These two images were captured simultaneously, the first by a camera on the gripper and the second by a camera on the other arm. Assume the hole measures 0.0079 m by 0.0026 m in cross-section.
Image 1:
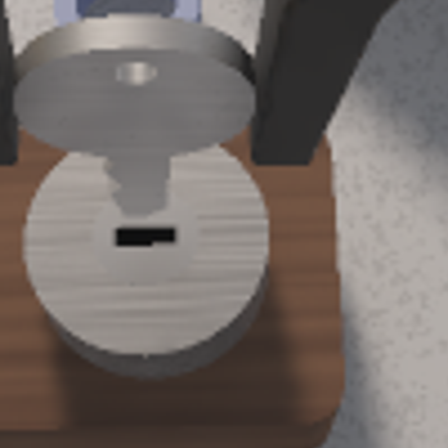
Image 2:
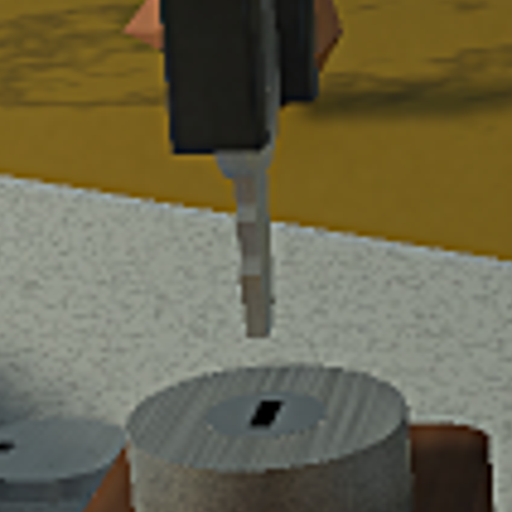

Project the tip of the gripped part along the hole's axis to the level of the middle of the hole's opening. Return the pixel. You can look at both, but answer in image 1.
(141, 237)
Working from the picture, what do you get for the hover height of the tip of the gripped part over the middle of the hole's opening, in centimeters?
0.95 cm
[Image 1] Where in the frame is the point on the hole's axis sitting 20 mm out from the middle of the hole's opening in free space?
(131, 171)
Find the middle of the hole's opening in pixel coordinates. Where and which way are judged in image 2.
(265, 414)
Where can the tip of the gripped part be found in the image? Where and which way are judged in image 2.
(258, 336)
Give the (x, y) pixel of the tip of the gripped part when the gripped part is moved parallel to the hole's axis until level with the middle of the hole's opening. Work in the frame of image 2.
(265, 416)
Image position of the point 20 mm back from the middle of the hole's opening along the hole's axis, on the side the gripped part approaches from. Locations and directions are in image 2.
(250, 243)
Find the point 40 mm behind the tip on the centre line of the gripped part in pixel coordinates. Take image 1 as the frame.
(134, 39)
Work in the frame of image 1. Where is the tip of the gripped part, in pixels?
(134, 208)
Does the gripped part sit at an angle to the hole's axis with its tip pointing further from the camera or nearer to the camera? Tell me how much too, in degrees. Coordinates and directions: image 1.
Further, 1°
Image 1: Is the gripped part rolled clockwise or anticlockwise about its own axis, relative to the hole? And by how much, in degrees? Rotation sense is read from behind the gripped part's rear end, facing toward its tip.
0°
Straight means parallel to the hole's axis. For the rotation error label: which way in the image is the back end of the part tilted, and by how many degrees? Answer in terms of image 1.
Right, 5°
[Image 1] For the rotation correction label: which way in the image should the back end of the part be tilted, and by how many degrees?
Left, 5°
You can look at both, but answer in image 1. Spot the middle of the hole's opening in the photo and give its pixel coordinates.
(145, 236)
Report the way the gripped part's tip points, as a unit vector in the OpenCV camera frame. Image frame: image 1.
[0.00, 0.26, 0.97]
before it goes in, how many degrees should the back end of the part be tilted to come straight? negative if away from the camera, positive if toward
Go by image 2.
+5°
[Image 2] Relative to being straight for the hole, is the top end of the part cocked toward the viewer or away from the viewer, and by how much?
Away from the viewer, 5°
